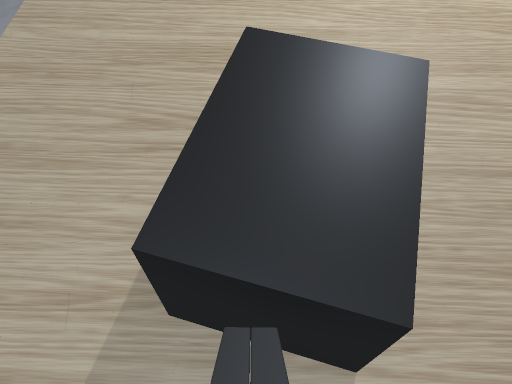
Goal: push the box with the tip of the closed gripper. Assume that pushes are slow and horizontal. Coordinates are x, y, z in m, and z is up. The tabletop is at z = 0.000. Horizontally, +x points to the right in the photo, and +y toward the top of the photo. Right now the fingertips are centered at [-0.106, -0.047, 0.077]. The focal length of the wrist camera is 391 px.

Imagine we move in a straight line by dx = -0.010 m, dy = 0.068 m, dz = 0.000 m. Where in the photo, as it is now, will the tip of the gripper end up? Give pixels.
[229, 181]

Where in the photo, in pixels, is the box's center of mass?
[297, 189]

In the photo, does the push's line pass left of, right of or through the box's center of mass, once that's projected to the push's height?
Left of it

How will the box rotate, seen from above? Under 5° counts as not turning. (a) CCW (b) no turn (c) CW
c

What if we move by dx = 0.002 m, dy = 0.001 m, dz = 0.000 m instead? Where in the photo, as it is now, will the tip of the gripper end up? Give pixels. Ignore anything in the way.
[254, 335]

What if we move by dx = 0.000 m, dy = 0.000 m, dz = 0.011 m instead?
[250, 331]
